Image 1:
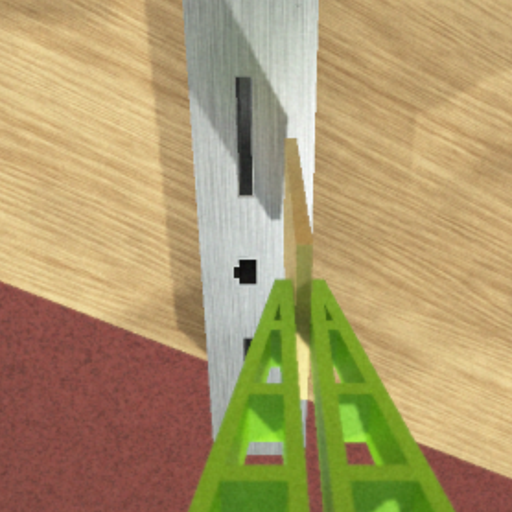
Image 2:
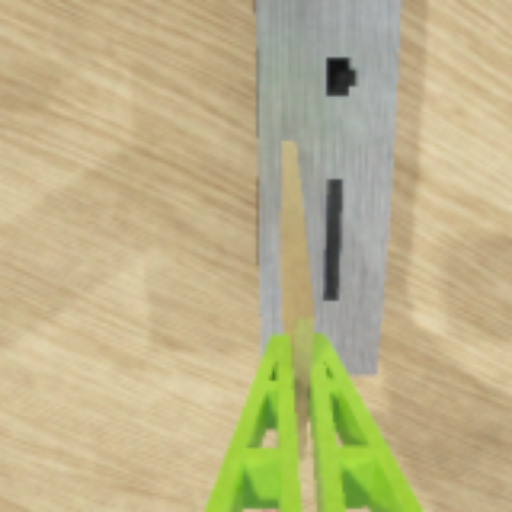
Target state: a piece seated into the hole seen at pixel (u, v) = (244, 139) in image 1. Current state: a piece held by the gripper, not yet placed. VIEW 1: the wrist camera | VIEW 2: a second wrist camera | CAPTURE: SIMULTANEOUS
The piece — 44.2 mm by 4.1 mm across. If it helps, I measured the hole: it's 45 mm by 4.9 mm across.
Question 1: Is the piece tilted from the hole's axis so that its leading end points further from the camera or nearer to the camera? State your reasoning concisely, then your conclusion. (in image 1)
If it were straight, the piece would be seen about 28° from end-on
It's seen about 22° from end-on
Its tail end leans 28 - 22 = 6° nearer to the camera, so its leading end points further from the camera
Answer: Further

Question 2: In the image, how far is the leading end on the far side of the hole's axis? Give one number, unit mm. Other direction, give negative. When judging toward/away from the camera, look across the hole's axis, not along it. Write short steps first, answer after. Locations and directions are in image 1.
Image 1: leading end at [289, 198], hole at [244, 139]
Image 2: leading end at [287, 205], hole at [333, 243]
Let g be the gap along the axis, d the offset away from image 1's camera, and s the offset to the right in image 1
s ≈ 15.7 mm
In image 1 it looks 19.6 mm out along the axis: 0.4 g + 0.91 d - 0.07 s = 19.6
In image 2 it looks -14.2 mm out along the axis: 0.45 g - 0.87 d - 0.18 s = -14.2
Solving: g = 10.1 mm, d = 18.3 mm
Answer: 18.3

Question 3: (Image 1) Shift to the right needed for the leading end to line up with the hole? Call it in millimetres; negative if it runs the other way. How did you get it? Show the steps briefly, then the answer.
Leading end at [289, 198], hole at [244, 139]
Gap along the axis ≈ 10.3 mm
Pushed straight in, it lands at [288, 185]
Its miss has a component of 43.6 px to the right
Scale that way ≈ 2.78 px/mm
Offset = 43.6 / 2.78 = 15.7 mm
Answer: -15.7

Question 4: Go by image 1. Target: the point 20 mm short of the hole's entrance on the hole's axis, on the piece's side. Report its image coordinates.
[243, 164]

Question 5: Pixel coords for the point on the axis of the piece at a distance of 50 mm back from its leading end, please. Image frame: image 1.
[296, 262]

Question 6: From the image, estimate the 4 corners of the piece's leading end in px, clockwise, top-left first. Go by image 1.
[284, 138], [296, 138], [294, 254], [283, 254]

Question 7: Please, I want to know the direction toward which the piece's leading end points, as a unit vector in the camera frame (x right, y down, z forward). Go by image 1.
[0.00, -0.42, 0.91]

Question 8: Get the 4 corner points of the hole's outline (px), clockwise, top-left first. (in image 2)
[327, 180], [343, 180], [337, 301], [323, 301]

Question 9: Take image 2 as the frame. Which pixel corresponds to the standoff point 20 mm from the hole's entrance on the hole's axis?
[338, 271]

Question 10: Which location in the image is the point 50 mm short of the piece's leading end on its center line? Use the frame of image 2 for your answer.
[294, 303]

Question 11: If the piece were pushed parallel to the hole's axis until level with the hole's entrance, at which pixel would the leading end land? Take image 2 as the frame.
[286, 193]

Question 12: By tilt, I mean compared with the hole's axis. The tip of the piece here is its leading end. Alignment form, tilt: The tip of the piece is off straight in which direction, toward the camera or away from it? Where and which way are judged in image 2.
The tip is off straight by 7° toward the camera.

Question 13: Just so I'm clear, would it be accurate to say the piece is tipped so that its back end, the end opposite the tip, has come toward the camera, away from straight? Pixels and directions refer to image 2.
No
